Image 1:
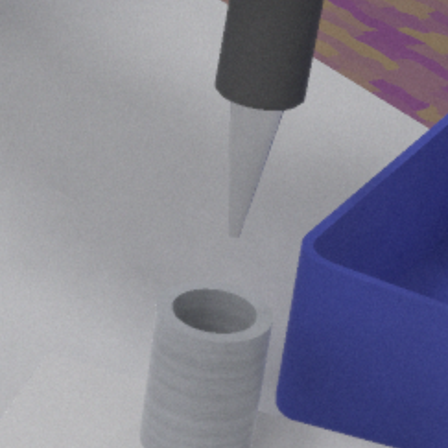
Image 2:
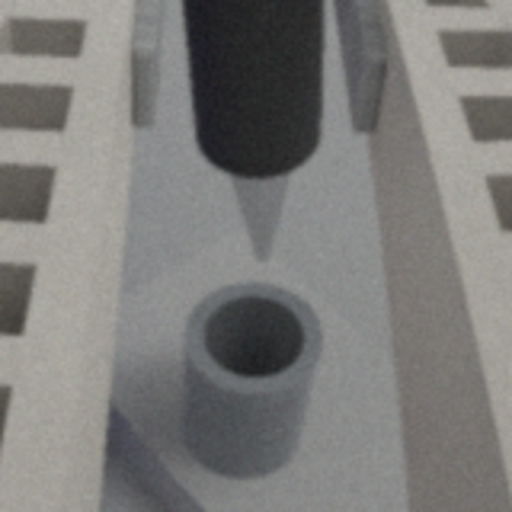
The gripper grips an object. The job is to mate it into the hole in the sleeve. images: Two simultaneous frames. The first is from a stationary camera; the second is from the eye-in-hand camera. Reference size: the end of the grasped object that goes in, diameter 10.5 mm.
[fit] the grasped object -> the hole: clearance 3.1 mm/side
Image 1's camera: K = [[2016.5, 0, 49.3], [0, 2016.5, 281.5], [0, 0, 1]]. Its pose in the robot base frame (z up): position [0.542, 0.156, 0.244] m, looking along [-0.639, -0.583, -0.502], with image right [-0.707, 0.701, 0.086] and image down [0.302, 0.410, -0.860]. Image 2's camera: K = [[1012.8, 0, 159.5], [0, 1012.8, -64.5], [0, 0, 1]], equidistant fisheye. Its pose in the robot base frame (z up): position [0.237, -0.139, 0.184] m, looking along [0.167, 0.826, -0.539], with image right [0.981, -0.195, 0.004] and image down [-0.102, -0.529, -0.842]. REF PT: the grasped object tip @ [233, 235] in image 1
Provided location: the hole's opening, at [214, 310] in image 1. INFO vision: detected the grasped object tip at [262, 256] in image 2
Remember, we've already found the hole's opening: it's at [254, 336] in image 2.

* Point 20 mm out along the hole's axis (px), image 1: [228, 220]
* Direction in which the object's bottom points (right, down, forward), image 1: [-0.13, 0.91, 0.41]
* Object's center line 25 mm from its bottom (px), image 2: [259, 149]
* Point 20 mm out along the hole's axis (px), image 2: [263, 260]
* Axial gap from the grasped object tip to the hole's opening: 0.0179 m
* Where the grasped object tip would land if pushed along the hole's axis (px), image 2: [254, 324]
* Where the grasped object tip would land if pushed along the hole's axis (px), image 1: [221, 316]

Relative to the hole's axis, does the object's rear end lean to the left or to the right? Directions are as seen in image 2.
Left

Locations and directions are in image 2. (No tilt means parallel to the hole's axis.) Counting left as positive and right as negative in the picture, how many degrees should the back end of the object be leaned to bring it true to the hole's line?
-5°

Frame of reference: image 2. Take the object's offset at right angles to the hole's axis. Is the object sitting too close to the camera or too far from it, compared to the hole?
Too far

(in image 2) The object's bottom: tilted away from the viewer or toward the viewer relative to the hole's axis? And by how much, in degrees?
5° away

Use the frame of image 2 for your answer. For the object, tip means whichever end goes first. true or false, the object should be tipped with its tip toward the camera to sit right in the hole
true
